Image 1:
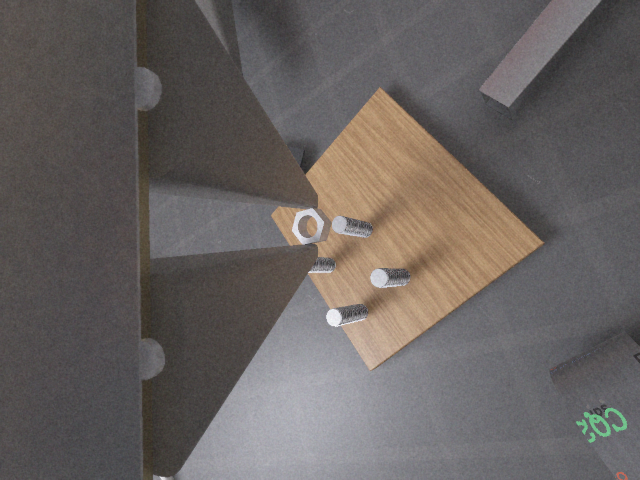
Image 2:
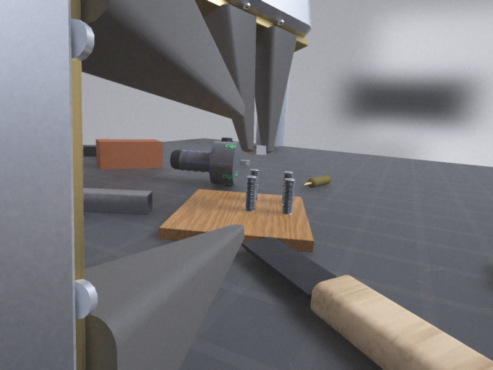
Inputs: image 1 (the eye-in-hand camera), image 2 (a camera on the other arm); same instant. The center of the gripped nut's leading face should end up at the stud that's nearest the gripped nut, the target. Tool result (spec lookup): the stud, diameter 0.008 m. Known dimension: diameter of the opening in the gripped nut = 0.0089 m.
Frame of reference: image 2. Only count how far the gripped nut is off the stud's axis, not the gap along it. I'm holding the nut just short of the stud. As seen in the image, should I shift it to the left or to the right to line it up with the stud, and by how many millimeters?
To the left, 2.6 mm
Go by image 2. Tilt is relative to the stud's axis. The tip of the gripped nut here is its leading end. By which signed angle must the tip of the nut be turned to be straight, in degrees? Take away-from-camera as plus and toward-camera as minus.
+9°
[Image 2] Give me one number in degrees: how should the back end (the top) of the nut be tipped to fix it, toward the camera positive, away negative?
+9°
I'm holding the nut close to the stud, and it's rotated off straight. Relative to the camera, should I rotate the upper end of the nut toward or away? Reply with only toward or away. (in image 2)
toward
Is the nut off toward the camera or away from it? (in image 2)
away
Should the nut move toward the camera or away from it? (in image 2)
toward
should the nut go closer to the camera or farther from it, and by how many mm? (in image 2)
closer to the camera, 1.1 mm
